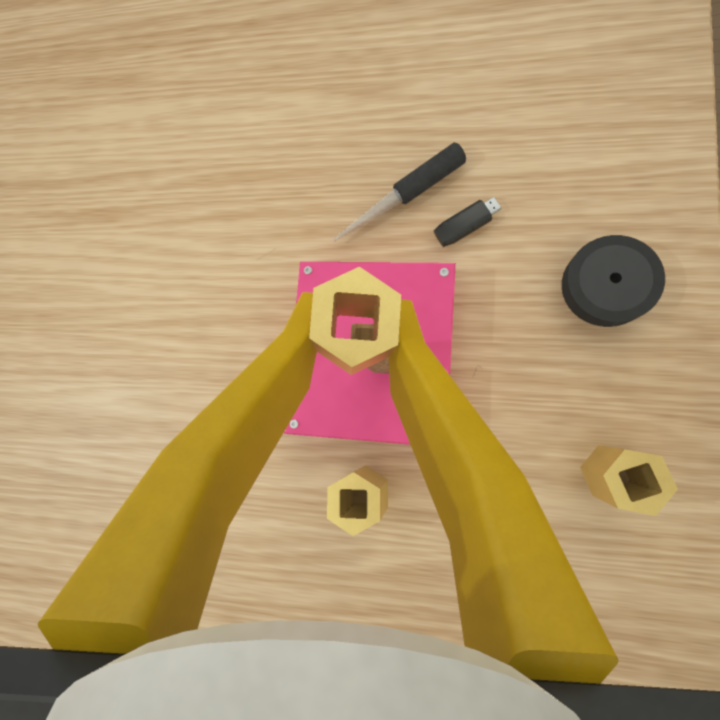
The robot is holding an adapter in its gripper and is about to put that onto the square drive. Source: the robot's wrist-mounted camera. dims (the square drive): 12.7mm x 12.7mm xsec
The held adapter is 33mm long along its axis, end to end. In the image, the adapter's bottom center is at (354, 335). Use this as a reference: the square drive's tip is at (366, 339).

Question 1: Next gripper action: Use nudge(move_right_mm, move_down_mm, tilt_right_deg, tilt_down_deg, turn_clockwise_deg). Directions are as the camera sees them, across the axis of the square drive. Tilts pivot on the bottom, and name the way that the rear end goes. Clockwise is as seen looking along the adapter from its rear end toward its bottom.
nudge(3.0, 0.6, -12, -2, 0)
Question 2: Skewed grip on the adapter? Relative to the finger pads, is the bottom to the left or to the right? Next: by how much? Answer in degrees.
0.0°
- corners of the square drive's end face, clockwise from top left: (353, 325), (381, 326), (379, 354), (351, 353)
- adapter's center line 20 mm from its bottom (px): (355, 324)
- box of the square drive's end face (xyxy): [351, 325, 381, 354]
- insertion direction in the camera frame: [0.18, 0.13, 0.98]
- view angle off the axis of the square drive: 13.8°
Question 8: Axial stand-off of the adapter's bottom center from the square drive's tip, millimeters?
Can't tell exactly when looking along the axis: roughly 0 to 12 mm. A look from the side would help.
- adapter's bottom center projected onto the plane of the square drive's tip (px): (357, 338)
